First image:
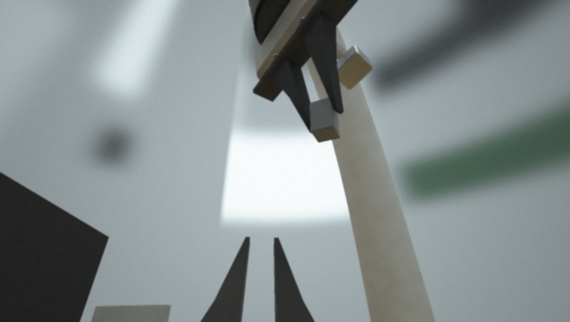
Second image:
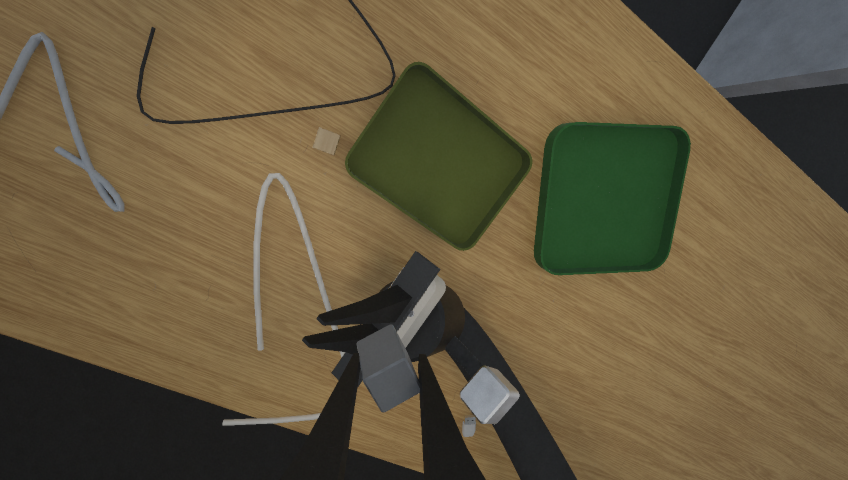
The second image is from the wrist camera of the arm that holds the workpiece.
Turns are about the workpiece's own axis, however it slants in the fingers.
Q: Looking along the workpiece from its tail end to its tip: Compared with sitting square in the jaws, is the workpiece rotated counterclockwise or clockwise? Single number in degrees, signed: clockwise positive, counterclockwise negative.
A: -27
